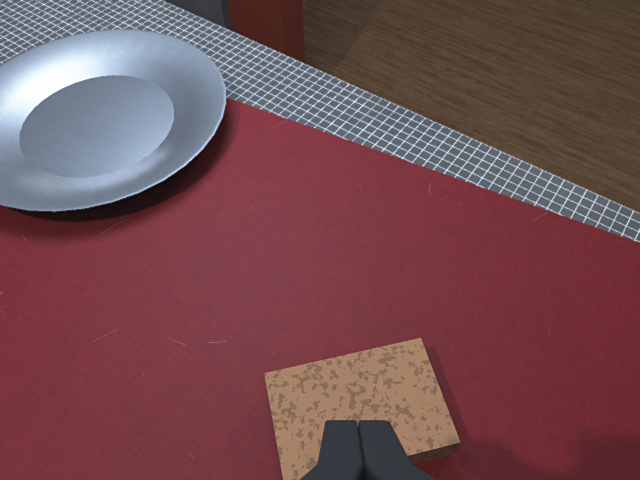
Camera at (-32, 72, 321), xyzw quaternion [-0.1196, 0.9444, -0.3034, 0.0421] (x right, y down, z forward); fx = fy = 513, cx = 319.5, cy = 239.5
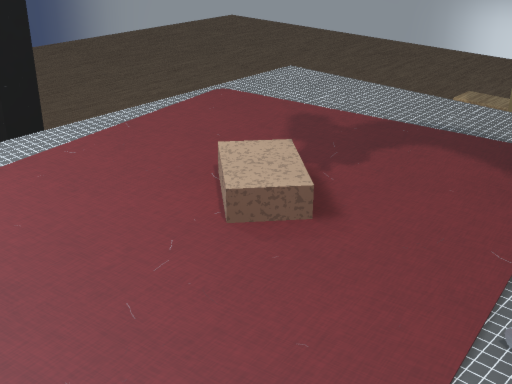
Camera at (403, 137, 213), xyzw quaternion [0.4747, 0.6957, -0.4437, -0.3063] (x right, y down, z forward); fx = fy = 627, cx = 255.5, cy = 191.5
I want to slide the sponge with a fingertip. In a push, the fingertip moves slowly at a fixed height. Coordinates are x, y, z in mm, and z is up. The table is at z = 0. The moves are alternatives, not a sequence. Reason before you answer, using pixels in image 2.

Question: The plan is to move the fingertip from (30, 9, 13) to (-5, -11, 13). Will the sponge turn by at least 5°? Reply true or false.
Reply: Center of mass: (261, 177)
Path: (275, 215) to (266, 191)
Looking along the push, its line passes 1 mm left of the center of mass.
That leaves almost no lever to turn it.
Answer: false

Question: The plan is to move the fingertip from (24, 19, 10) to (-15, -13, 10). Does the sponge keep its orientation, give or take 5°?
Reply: Center of mass: (261, 177)
Path: (292, 218) to (268, 190)
Looking along the push, its line passes 1 mm right of the center of mass.
That leaves almost no lever to turn it.
Answer: Yes.
